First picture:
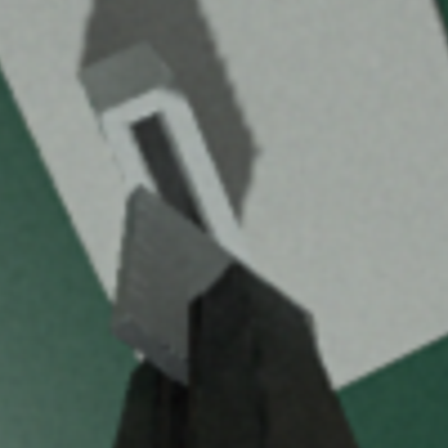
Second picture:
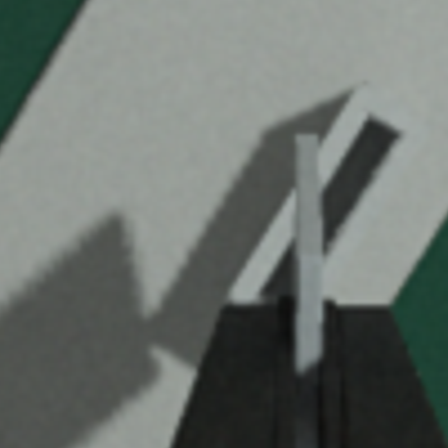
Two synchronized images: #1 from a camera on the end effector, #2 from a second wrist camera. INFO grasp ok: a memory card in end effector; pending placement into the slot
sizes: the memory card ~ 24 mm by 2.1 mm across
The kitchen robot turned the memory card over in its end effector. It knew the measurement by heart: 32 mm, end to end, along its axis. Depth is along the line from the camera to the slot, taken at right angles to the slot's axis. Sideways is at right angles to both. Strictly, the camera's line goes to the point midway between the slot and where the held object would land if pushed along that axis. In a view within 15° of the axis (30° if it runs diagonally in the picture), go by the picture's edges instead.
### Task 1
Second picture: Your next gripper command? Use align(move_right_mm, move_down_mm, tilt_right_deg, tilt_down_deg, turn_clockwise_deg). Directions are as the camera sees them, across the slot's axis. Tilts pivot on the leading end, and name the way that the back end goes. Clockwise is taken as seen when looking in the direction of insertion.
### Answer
align(0.9, -0.2, -6, -15, 29)
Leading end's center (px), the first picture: [221, 256]
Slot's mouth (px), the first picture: [187, 212]
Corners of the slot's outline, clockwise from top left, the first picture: [129, 125], [164, 109], [241, 293], [209, 308]
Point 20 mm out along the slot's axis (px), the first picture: [237, 295]
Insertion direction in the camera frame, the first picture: [-0.28, -0.27, 0.92]
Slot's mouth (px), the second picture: [323, 222]
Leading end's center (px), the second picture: [303, 240]
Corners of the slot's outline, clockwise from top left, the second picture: [367, 116], [399, 135], [279, 326], [248, 306]
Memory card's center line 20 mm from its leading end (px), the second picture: [305, 324]
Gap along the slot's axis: 13 mm
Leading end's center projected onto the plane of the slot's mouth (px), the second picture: [314, 224]
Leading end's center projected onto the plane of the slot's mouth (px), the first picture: [190, 205]
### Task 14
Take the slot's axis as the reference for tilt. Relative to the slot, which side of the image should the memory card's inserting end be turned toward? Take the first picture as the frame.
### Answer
Left
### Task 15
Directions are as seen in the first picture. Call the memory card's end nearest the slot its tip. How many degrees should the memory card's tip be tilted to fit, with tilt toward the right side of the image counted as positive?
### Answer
-11°
